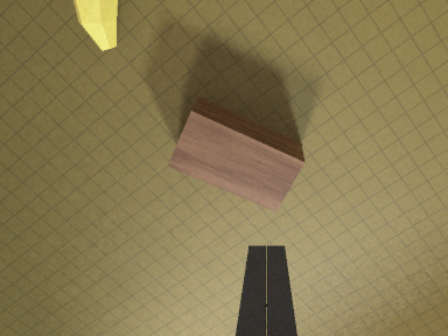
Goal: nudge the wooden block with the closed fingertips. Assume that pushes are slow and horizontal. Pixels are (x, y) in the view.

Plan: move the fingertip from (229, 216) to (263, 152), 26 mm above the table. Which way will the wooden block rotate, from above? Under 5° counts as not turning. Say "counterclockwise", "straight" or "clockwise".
counterclockwise
